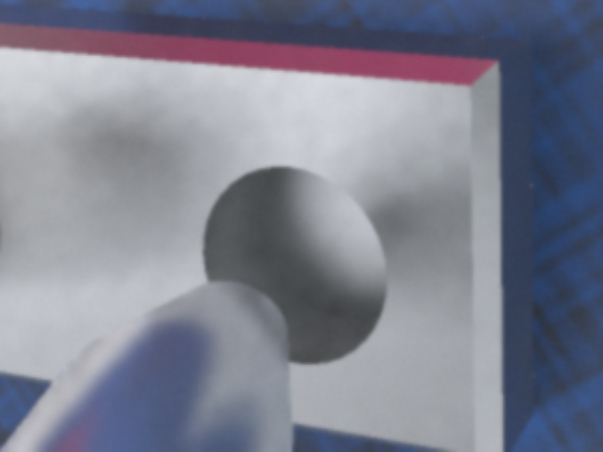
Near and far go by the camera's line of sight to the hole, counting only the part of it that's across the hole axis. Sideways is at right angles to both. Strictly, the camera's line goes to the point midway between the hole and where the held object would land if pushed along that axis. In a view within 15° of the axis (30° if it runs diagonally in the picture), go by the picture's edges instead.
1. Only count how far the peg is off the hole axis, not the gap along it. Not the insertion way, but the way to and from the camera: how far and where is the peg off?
1.1 mm too close to the camera
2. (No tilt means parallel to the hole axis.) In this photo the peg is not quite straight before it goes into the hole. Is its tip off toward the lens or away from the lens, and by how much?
Away from the lens, 3.8°
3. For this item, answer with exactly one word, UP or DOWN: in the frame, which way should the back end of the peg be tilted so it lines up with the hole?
UP
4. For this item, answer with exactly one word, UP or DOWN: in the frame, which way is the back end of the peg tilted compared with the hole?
DOWN
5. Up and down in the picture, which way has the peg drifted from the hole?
Down
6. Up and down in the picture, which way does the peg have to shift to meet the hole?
Up
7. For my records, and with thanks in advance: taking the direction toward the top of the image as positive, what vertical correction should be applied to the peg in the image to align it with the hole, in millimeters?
+1.1 mm
